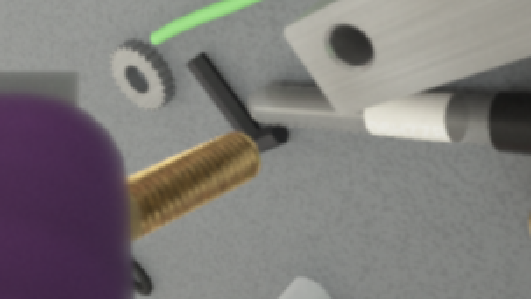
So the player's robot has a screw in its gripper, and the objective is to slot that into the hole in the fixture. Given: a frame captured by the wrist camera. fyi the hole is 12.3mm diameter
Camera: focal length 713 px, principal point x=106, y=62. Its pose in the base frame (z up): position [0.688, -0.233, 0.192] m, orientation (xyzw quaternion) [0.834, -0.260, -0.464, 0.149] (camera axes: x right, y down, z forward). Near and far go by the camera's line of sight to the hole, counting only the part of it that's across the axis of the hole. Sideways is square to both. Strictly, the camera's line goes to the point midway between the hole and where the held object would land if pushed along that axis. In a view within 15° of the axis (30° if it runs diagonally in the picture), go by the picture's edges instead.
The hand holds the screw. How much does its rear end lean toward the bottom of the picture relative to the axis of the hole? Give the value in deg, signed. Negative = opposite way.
-12

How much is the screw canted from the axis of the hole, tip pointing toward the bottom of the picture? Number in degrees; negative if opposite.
12

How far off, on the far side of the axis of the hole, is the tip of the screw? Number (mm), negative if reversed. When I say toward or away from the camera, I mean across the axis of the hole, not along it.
3.2

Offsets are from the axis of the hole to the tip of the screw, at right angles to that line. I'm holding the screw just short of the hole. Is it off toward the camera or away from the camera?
It's off away from the camera.

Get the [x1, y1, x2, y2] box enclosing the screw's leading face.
[222, 131, 261, 179]

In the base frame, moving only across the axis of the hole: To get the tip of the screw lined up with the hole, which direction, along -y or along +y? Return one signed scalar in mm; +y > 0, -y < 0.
2.2

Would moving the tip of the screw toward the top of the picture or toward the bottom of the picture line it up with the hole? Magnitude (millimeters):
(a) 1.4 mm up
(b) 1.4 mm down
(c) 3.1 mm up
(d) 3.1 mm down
a

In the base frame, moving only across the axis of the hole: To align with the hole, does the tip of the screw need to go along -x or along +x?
+x

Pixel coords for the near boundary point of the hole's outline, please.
x=362, y=35

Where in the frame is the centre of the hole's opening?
x=348, y=48

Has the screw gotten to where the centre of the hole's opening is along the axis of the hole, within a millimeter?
No

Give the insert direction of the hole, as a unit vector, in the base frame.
[0.00, 0.00, -1.00]

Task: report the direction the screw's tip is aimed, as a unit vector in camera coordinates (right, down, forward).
[0.75, -0.23, 0.62]

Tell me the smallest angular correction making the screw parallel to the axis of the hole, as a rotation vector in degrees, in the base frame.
[14, -8, 0]

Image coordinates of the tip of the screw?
x=241, y=155

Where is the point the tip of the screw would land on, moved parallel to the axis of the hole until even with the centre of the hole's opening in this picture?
x=345, y=58

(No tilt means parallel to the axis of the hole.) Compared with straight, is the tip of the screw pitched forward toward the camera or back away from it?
The tip is pitched back away from the camera.

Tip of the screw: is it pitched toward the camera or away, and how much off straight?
Away, 12°
